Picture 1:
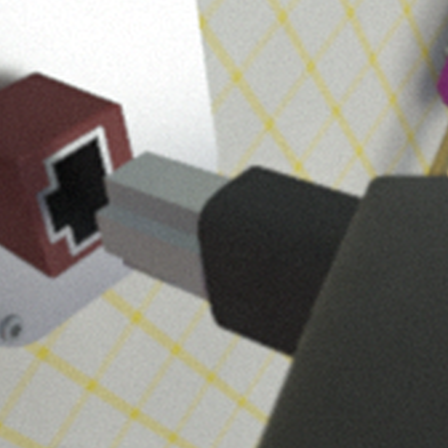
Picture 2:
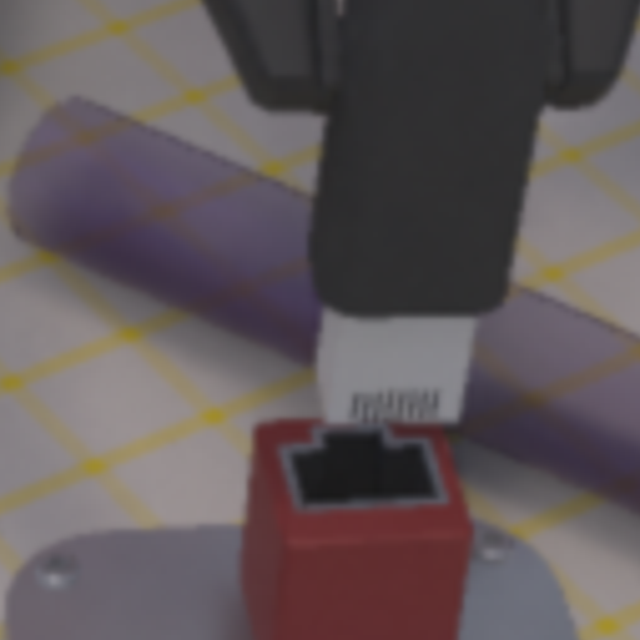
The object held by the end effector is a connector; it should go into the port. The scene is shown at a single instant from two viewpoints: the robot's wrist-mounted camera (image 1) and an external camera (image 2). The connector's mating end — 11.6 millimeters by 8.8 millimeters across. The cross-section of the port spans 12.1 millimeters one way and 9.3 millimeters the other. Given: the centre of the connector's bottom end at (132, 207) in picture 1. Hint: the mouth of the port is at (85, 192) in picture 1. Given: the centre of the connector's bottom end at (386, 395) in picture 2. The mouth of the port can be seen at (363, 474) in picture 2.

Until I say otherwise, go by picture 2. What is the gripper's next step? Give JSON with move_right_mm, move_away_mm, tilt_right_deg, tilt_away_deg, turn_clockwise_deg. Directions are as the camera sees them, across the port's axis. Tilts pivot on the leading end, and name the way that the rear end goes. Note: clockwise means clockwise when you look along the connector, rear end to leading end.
{"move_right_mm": -1.2, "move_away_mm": -0.3, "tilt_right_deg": -1, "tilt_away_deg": 5, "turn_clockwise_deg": -3}

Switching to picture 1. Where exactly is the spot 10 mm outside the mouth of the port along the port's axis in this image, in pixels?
(139, 219)

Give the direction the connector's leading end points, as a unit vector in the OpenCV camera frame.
[-0.88, -0.26, 0.41]

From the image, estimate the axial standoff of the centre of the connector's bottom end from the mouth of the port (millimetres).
9 mm

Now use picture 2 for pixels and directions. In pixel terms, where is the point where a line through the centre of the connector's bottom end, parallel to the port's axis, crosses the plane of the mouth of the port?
(376, 474)

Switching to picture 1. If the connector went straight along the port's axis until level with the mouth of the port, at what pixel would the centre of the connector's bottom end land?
(83, 183)

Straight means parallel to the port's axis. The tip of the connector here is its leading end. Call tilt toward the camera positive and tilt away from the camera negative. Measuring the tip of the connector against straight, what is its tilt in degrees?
+4°

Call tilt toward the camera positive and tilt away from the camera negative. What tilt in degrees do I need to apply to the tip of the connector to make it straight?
-4°
